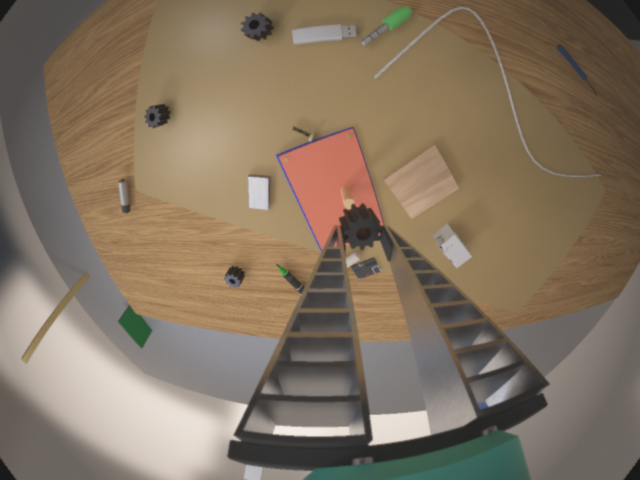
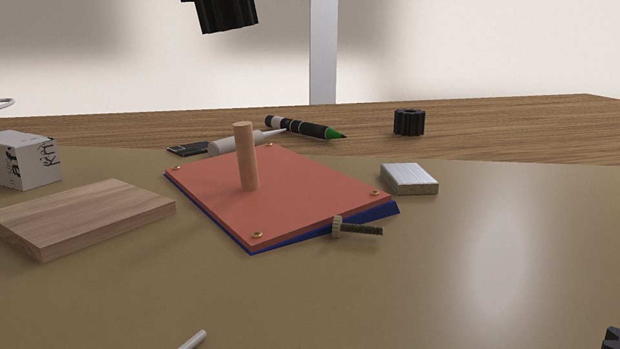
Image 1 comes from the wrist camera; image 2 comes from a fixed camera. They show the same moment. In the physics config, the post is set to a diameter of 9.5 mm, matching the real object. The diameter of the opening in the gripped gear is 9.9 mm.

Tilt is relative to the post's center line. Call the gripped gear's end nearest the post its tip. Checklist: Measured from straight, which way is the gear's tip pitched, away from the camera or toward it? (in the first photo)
The tip is pitched 2° toward the camera.

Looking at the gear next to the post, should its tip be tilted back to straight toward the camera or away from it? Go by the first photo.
Its tip should be tilted back away from the camera.

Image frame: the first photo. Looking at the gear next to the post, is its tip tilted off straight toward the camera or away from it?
Its tip is tilted off toward the camera.

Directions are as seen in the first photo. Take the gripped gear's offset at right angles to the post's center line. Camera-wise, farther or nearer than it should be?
Nearer

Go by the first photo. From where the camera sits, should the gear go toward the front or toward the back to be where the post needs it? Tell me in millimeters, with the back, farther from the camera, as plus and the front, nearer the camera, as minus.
+7.7 mm

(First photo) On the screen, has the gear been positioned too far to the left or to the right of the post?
It has been positioned too far to the right.

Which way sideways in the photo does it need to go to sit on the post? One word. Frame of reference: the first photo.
left

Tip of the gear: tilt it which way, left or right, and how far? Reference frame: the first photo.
5° to the right

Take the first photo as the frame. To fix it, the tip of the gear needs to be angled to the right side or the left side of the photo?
It needs to be angled to the right side.

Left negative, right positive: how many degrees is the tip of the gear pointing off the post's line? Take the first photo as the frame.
-5°
